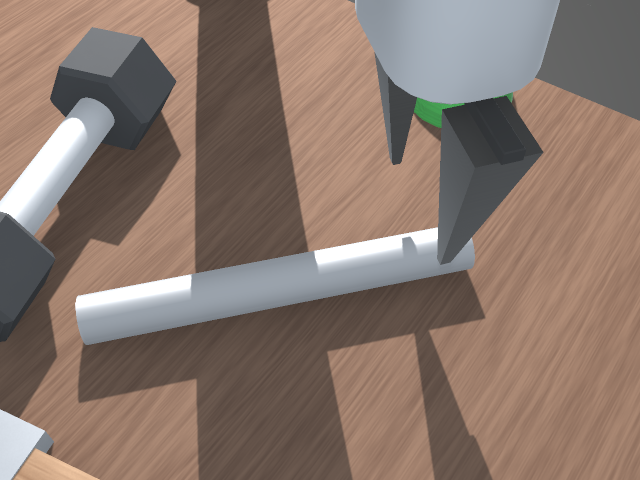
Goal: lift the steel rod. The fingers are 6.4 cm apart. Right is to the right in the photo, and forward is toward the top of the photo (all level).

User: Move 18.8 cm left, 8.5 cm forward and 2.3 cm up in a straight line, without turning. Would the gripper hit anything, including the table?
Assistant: No
